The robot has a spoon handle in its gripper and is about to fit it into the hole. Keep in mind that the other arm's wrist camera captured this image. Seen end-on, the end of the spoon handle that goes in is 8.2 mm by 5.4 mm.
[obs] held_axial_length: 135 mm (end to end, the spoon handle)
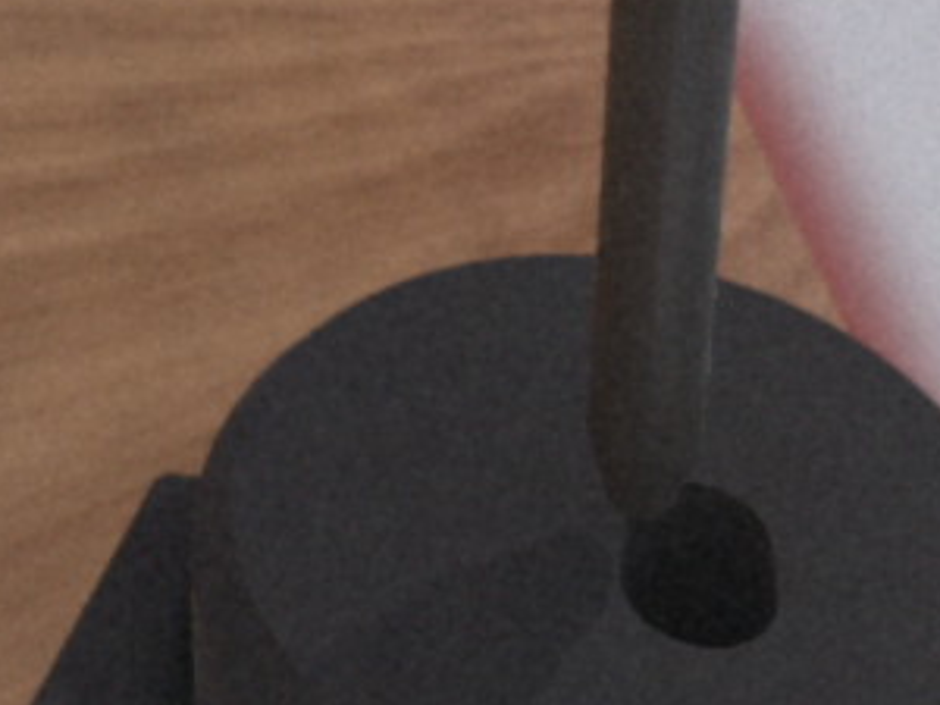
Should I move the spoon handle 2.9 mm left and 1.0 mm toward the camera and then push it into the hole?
Not yet. That move goes the wrong way. Move the spoon handle 2.9 mm right and 1.0 mm toward the camera. Then guide it straight in.
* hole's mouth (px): [696, 558]
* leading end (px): [639, 480]
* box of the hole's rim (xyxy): [618, 481, 778, 648]
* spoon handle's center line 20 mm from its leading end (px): [665, 106]
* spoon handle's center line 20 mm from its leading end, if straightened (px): [660, 99]
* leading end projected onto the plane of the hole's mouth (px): [636, 530]
